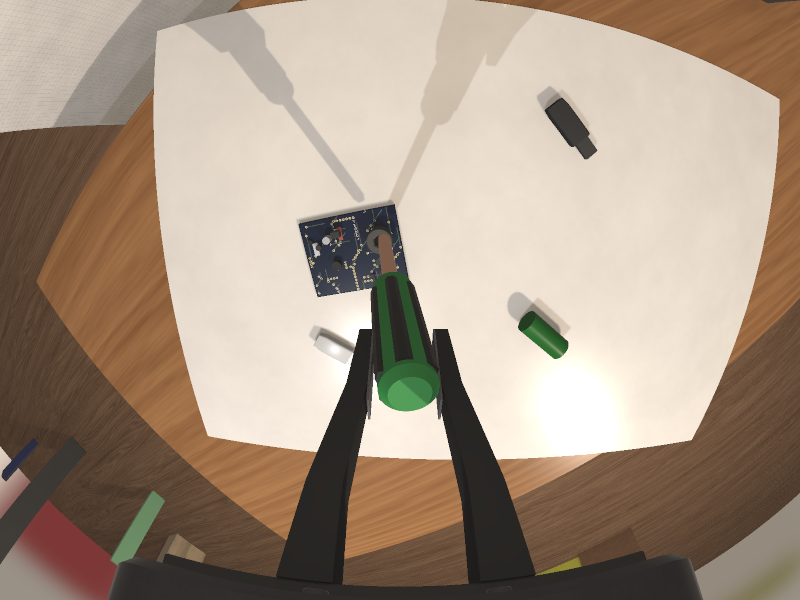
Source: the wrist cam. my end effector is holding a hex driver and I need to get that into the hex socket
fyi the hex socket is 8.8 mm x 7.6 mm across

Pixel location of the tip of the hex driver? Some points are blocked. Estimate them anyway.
(383, 239)
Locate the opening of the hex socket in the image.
(379, 241)
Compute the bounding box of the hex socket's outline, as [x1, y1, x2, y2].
[373, 236, 384, 247]
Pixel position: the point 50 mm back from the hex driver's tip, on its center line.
(388, 265)
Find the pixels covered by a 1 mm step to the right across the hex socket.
1.4
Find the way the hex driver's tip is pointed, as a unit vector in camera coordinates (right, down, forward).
[-0.09, -0.44, 0.89]
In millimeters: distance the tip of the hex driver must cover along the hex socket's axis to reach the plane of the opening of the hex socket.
Unclear from nearly end-on: probably 0 to 19 mm. A look from the side would settle it.
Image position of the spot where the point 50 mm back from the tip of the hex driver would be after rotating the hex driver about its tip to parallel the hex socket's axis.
(377, 259)
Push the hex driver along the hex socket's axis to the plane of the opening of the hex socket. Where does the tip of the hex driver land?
(385, 235)
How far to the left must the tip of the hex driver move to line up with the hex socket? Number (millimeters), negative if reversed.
4.4
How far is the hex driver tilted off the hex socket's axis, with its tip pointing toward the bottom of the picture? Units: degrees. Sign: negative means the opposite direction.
-4
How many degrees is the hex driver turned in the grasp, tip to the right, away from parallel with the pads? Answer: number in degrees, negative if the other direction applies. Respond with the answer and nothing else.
-5
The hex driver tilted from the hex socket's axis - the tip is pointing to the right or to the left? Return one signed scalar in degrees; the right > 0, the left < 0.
-7
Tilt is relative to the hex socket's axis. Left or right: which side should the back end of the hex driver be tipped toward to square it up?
Left
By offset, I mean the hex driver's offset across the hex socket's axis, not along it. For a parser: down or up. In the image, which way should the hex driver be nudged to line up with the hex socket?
down
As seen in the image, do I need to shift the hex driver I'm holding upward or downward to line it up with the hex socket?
downward
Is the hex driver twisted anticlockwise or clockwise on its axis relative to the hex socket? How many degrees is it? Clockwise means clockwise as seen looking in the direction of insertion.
Clockwise, 10 deg
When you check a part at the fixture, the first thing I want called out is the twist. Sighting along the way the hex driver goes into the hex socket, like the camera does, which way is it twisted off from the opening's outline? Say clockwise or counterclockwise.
clockwise
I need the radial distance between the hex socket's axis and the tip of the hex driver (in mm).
6.3 mm
